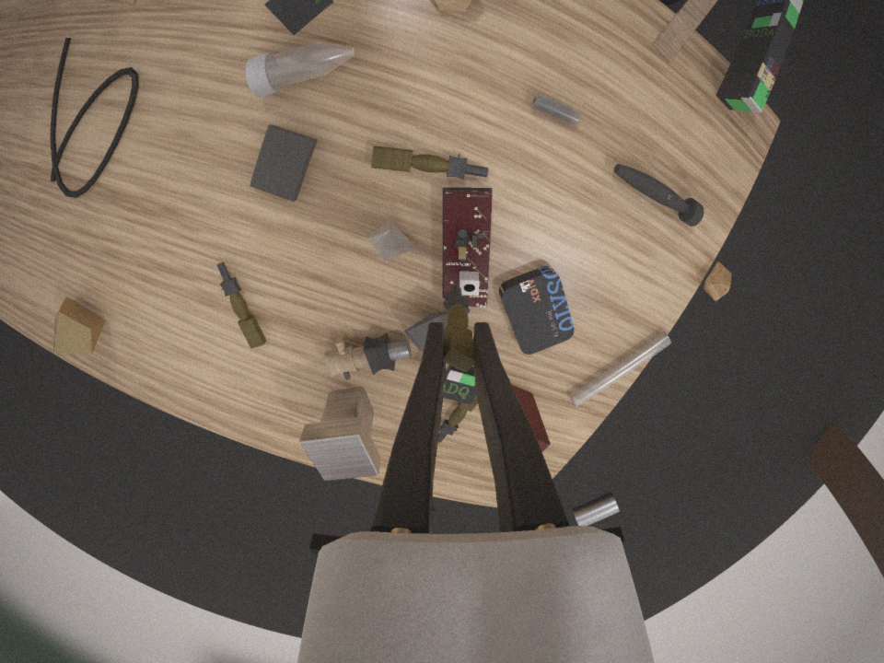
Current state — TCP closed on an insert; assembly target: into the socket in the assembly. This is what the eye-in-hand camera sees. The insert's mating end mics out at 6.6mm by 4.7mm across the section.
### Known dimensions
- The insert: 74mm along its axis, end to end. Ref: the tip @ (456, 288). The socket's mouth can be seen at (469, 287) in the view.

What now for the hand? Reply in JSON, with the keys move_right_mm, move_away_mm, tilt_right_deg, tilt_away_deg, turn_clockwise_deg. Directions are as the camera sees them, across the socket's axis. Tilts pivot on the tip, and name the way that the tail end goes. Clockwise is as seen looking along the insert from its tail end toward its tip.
{"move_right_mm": 8.1, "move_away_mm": -0.1, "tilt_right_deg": -1, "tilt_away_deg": -3, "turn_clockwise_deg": -30}

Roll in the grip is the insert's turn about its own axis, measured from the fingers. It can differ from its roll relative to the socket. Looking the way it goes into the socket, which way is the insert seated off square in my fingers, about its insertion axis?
Clockwise

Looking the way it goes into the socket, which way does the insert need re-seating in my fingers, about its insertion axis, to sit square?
Counterclockwise

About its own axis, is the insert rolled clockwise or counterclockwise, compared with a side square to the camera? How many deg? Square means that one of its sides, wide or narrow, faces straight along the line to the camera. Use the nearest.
33° clockwise

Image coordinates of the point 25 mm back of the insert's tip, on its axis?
(457, 308)

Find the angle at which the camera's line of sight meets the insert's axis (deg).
27

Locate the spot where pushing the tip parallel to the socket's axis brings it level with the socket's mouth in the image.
(456, 288)
